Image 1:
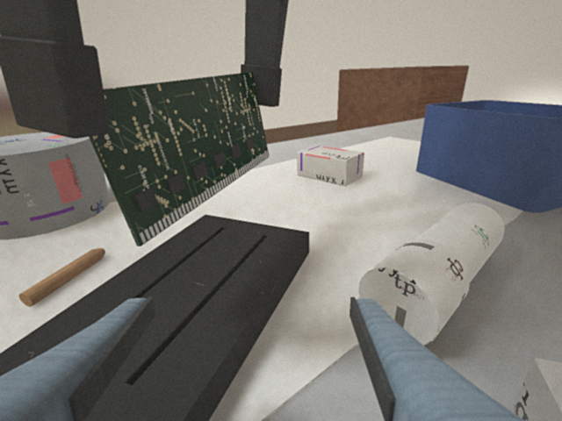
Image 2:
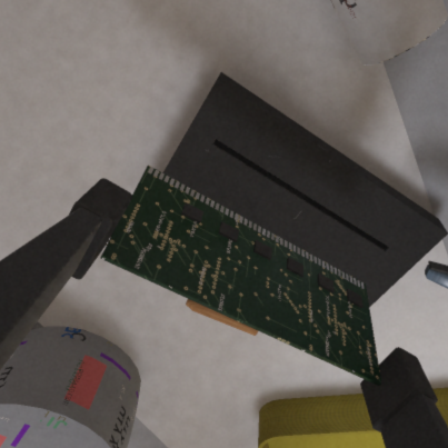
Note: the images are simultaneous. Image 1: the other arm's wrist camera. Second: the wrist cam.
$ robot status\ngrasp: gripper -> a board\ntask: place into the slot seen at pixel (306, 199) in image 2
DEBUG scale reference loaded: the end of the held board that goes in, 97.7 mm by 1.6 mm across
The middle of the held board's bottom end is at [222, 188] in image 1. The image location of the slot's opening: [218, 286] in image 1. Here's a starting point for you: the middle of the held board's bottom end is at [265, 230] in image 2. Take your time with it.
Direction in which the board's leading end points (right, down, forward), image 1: [0.17, 0.90, 0.40]
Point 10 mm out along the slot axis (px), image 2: [307, 209]
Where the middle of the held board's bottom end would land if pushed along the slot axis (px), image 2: [267, 185]
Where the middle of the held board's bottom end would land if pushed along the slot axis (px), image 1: [231, 261]
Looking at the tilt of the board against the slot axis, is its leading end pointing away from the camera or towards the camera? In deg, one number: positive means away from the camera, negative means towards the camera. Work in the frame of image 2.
-7.8
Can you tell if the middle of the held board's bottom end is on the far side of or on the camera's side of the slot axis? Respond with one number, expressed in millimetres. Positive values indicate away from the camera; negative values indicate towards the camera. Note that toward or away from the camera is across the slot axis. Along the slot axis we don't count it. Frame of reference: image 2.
-7.9
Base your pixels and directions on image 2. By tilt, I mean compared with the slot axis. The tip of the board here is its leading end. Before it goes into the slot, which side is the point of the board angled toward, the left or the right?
It's angled toward the right.
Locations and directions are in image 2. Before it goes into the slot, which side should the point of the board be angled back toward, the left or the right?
It should be angled back toward the left.
